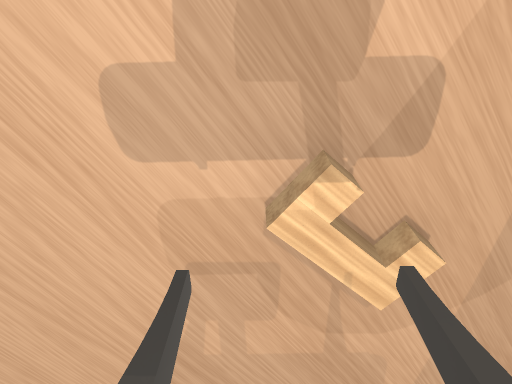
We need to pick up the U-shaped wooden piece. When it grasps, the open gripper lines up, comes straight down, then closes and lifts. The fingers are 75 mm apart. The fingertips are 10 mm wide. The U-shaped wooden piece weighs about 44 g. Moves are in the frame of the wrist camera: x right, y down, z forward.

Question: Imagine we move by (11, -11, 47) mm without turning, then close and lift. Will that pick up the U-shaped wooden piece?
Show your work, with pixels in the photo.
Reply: Open fingertips: (231, 232) and (379, 229)
Their height above the table: 31 mm
Way in: clear.
Between the pads: nothing. They close 9 mm short of it.
Answer: No.

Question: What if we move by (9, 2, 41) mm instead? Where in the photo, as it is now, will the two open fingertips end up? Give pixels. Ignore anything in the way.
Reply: (225, 260) and (379, 258)

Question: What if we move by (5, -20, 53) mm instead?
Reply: (219, 214) and (362, 212)

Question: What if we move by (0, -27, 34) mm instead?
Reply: (204, 201) and (366, 198)

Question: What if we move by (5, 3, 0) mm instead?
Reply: (203, 288) and (411, 284)

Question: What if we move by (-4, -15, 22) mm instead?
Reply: (192, 230) and (367, 227)
